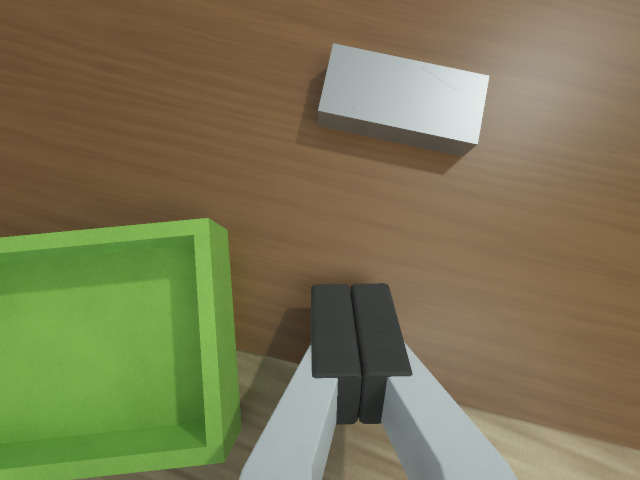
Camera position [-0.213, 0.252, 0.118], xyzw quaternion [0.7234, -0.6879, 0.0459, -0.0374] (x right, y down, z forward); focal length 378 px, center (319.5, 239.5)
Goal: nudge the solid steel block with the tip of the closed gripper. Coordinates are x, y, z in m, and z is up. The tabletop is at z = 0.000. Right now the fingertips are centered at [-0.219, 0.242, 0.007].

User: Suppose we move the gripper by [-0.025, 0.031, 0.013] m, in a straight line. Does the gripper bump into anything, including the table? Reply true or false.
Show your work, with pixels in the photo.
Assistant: Path of the gripper's tip: [348, 307] to [223, 404]
Height above the table: 0.007 m to 0.020 m
After 0.026 m, a finger hits the tray at [221, 439].
Answer: true
